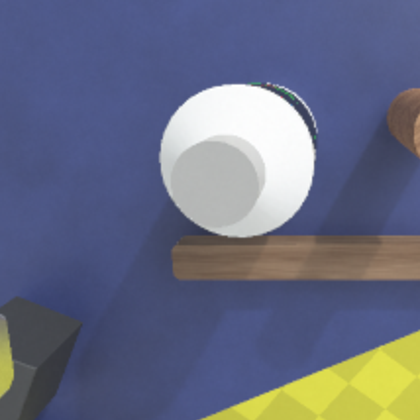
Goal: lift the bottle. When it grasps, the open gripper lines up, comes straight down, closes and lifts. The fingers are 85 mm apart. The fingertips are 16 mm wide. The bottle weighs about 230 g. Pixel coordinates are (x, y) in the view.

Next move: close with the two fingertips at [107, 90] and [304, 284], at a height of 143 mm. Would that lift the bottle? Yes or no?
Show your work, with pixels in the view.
Way in: clear.
Between the pads: nothing. They close 2 mm short of it.
Answer: No
